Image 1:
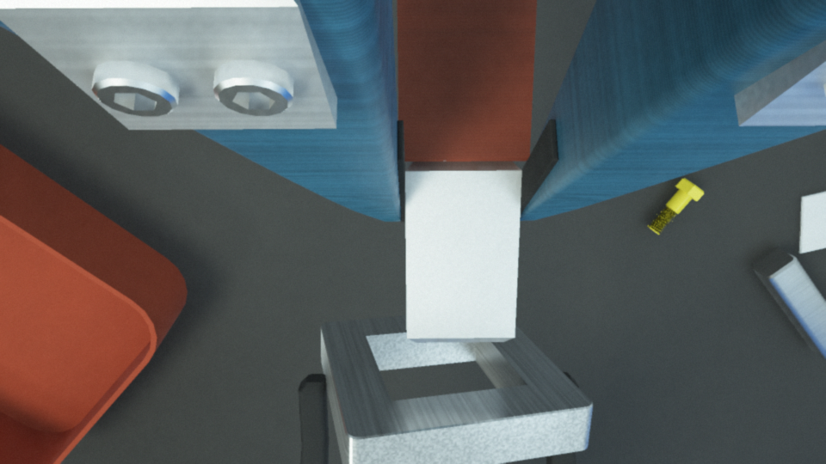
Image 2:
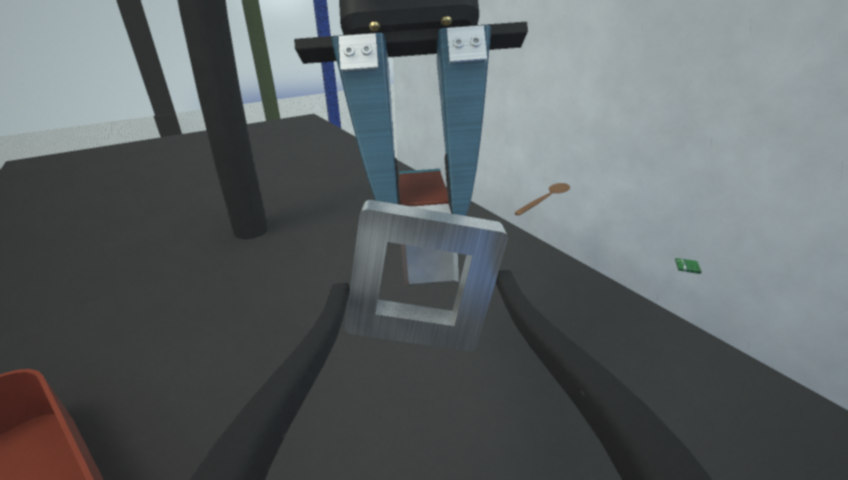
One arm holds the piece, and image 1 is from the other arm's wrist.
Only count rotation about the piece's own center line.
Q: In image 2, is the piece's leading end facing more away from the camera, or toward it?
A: away
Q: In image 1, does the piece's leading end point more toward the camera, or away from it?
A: toward
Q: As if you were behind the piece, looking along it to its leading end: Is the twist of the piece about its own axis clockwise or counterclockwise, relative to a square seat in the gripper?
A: clockwise
